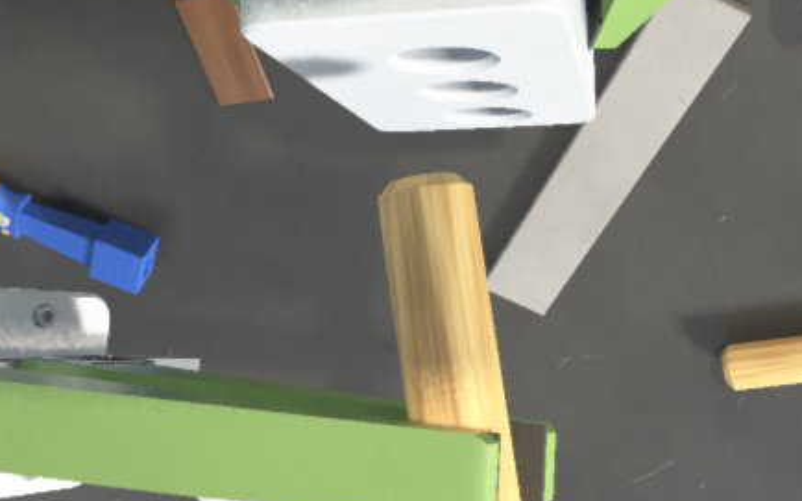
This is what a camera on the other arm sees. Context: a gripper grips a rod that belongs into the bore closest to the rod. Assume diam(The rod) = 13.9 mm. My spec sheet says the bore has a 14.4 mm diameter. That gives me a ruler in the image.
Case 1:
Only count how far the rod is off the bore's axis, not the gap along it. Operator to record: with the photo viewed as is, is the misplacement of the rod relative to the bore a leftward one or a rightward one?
Leftward
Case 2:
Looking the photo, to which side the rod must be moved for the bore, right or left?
Right
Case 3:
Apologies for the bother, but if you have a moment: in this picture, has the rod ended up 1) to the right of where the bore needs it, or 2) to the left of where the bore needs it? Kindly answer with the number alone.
2
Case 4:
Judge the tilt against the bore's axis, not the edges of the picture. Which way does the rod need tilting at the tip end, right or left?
Right
